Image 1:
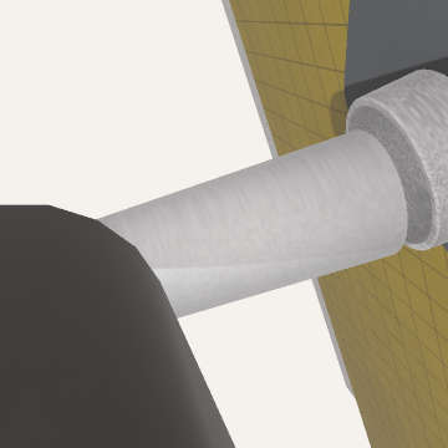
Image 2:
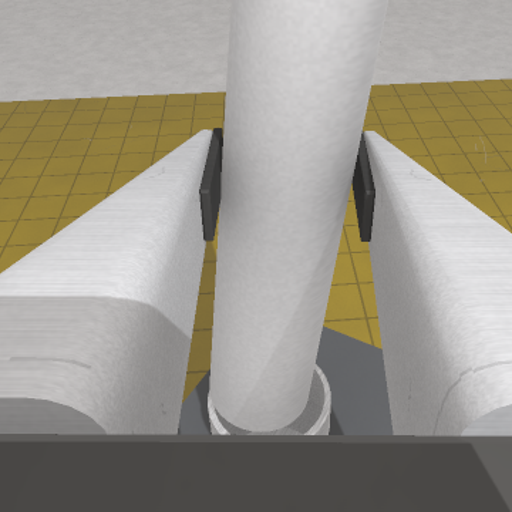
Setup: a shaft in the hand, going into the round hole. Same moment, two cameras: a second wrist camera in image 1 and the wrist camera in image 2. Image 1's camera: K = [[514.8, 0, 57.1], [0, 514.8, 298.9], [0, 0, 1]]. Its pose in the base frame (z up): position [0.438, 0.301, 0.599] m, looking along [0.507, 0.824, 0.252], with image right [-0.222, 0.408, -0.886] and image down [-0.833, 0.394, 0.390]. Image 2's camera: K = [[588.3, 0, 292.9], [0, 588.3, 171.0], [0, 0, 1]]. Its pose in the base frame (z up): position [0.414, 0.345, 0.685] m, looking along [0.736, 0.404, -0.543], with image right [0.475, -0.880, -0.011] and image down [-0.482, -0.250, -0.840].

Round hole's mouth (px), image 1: (386, 176)
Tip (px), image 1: (370, 193)
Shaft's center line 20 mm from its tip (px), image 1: (262, 228)
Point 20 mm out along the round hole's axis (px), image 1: (278, 222)
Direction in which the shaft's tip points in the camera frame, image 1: [0.94, -0.30, -0.19]
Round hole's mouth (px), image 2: (269, 394)
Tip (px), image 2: (259, 386)
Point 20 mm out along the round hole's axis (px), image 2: (266, 338)
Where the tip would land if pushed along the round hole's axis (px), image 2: (260, 394)
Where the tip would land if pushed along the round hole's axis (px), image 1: (387, 186)

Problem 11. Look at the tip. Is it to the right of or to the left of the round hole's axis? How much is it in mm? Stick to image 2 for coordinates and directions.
2 mm left

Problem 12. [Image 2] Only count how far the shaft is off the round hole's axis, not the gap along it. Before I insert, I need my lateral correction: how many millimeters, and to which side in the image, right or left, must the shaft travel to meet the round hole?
2 mm, right

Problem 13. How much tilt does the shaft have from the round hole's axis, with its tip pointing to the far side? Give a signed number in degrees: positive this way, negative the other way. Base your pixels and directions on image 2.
+1

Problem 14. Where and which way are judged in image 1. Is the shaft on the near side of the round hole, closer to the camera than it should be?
No

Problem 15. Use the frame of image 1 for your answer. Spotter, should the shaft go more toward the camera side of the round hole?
Yes

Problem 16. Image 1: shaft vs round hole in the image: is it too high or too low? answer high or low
low

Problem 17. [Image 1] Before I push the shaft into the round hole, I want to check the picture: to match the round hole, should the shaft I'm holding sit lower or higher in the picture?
higher
